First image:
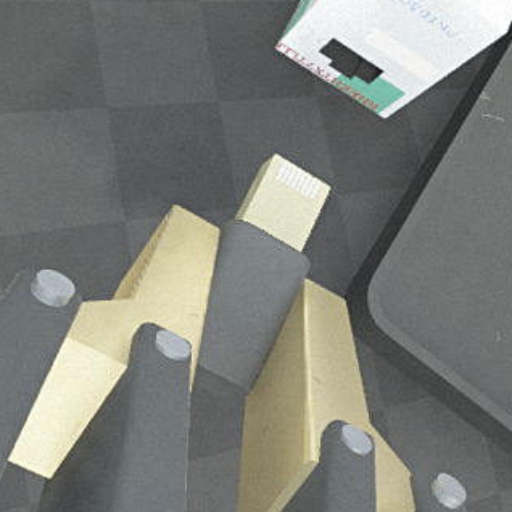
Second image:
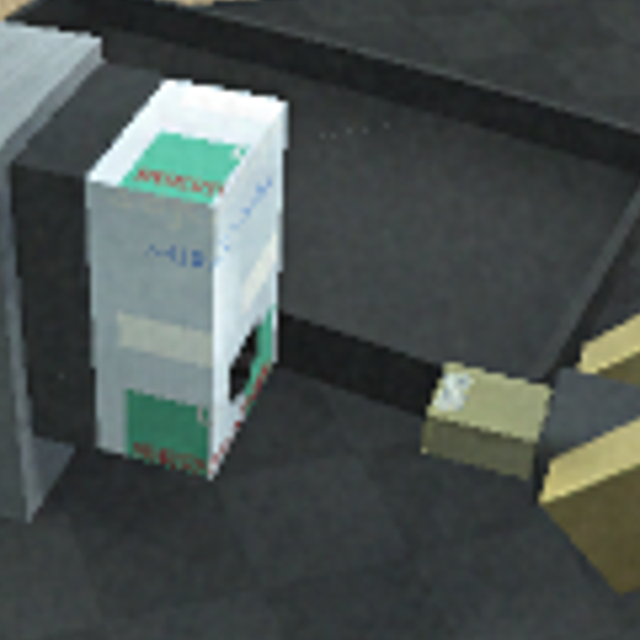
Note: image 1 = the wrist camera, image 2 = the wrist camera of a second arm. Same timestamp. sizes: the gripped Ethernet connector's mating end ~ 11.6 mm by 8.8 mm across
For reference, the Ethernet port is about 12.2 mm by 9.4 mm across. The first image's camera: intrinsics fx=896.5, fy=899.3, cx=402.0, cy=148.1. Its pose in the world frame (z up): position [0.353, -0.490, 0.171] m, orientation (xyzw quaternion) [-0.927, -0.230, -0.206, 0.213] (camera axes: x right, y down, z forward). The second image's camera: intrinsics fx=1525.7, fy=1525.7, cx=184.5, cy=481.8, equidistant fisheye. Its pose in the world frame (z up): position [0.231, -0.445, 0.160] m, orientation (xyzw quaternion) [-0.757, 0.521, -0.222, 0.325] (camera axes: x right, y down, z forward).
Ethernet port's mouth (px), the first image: [351, 61]
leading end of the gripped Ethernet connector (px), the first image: [296, 175]
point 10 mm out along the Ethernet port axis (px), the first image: [332, 101]
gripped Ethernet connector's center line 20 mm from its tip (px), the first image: [249, 271]
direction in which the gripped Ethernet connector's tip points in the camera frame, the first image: [0.34, -0.80, 0.49]
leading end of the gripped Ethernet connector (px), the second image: [434, 406]
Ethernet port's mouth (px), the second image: [244, 360]
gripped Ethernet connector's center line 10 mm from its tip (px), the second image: [506, 424]
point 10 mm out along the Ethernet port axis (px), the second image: [313, 376]
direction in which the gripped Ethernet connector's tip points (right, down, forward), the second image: [-0.93, -0.25, 0.26]
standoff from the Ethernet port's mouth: 27.0 mm
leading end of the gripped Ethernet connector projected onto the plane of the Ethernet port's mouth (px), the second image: [244, 360]
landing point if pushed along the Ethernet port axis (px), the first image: [351, 61]
